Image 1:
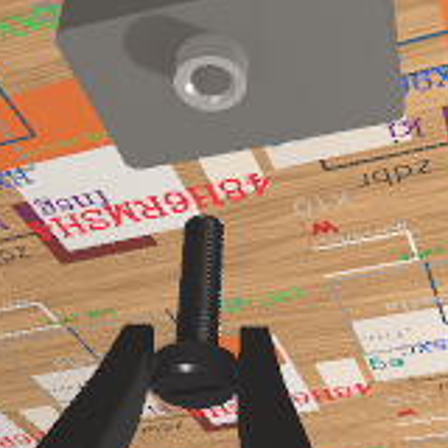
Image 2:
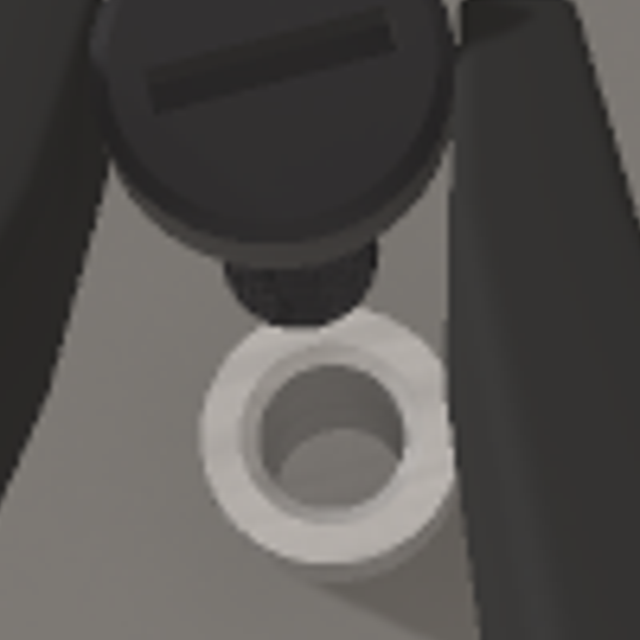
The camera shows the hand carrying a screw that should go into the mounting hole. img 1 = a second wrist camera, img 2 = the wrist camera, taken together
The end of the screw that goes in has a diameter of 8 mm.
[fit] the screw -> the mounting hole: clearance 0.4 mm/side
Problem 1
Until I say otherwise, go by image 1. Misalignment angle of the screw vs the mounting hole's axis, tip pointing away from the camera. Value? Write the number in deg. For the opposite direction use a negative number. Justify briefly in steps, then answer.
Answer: If it were straight, the screw would be seen about 52° from end-on
It's seen about 51° from end-on
Its tail end leans 52 - 51 = 1° closer to the camera, so its tip points farther from the camera
So: 1
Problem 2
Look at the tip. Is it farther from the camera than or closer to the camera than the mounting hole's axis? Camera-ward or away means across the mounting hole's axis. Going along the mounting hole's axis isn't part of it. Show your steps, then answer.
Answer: Tip at (204, 226), mounting hole at (210, 84)
Gap along the axis ≈ 37.0 mm
Pushed straight in, it lands at (212, 90)
Its miss has a component of 6.6 px farther from the camera
Scale that way ≈ 3.52 px/mm
Offset = 6.6 / 3.52 = 1.9 mm
So: farther
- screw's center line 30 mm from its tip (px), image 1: (195, 361)
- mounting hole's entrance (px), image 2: (331, 433)
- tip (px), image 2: (301, 255)
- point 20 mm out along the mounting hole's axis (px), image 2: (318, 363)
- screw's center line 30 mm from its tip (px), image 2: (277, 97)
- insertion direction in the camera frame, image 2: [-0.01, 0.32, 0.95]
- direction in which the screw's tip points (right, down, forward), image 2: [-0.02, 0.31, 0.95]
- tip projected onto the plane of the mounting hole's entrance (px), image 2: (327, 401)
